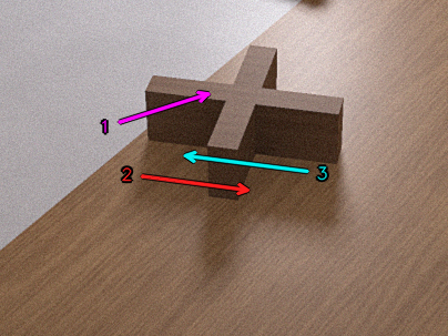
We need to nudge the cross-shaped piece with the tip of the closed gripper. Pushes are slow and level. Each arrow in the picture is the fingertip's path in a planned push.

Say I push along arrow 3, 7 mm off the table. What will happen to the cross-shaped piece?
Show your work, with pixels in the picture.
The push goes from (307, 171) to (185, 155).
In the picture, it goes mostly left.
The center of mass is at (244, 119). Projected to the push's height, it's at (244, 133).
The push's line passes below the center of mass.
Pushing left, below the center of mass, turns it clockwise.
Answer: It slides, and turns clockwise by about 45° (seen from above).
